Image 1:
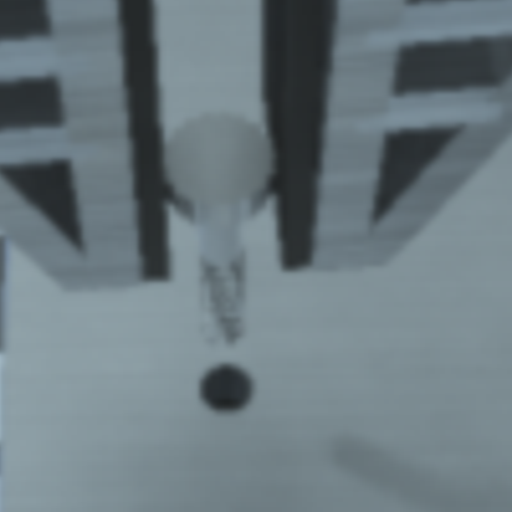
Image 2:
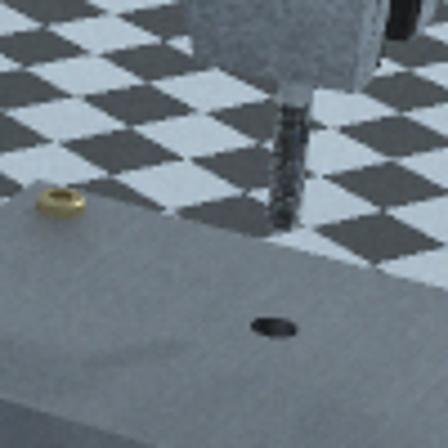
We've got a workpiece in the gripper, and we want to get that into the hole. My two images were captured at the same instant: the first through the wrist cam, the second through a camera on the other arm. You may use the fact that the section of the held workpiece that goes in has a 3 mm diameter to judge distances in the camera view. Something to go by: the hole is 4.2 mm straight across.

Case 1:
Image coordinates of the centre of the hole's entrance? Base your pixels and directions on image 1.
[226, 388]
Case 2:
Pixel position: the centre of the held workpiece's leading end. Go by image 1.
[222, 330]
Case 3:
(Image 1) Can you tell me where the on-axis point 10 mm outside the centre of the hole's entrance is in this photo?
[225, 325]
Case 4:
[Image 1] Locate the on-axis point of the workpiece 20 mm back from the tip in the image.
[218, 179]
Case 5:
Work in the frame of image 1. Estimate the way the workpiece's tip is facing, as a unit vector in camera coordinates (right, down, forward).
[0.09, 0.45, 0.89]
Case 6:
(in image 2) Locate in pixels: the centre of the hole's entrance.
[274, 327]
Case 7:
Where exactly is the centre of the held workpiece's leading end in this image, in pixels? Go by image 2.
[282, 226]
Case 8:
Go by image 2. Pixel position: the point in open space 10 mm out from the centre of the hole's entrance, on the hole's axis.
[284, 222]
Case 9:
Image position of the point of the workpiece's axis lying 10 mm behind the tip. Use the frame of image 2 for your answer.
[293, 118]
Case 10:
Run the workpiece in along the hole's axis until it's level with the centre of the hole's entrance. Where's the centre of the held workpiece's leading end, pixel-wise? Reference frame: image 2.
[273, 326]
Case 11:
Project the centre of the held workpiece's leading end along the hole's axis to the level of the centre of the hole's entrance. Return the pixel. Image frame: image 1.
[224, 390]
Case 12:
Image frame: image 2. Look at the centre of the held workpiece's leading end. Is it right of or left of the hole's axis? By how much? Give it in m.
0.000 m
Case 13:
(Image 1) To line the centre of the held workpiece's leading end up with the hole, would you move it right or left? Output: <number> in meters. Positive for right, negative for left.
0.000
